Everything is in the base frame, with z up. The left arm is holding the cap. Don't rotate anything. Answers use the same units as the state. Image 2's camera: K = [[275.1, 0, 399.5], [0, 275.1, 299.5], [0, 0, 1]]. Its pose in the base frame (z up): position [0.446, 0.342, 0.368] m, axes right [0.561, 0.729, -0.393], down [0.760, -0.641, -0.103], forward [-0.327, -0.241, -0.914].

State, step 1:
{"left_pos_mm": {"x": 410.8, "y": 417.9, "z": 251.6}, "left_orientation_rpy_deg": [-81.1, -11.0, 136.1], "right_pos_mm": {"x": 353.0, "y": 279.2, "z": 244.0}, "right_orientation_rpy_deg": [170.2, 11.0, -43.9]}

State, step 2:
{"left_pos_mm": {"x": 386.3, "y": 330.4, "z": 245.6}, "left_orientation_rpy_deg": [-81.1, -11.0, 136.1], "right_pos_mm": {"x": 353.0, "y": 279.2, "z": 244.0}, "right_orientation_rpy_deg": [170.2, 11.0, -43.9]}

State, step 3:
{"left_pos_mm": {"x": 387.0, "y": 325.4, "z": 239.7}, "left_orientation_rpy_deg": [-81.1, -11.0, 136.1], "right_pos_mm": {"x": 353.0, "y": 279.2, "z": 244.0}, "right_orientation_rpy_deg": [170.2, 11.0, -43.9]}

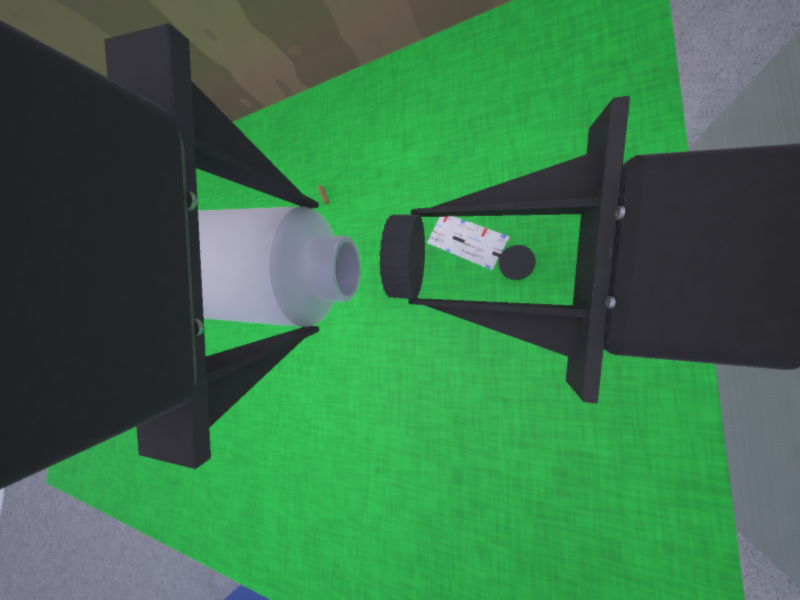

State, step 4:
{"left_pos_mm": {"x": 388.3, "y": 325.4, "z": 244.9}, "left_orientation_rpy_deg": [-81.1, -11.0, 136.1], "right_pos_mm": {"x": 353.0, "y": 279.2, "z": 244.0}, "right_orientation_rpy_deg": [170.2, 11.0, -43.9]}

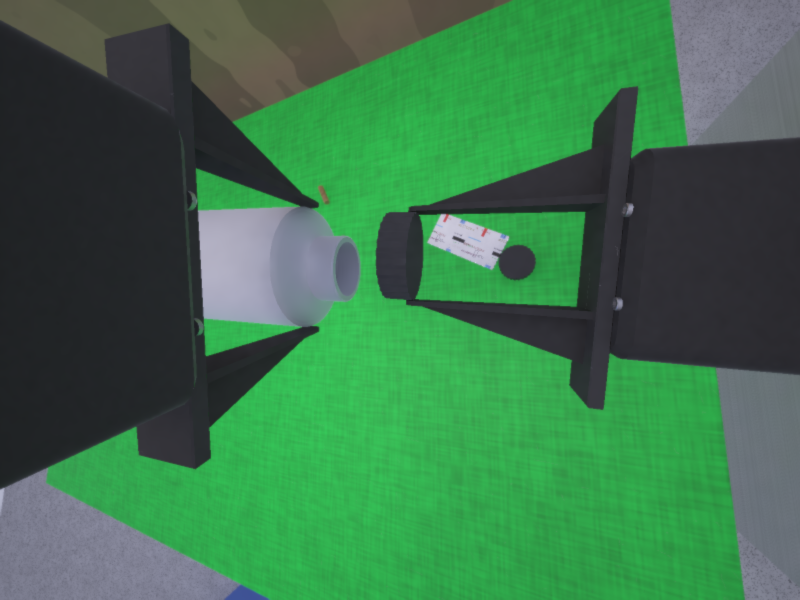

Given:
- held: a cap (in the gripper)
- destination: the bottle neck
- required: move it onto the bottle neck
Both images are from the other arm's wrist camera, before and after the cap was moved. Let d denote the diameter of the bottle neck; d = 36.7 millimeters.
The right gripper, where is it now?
{"x": 353.0, "y": 279.2, "z": 244.0}
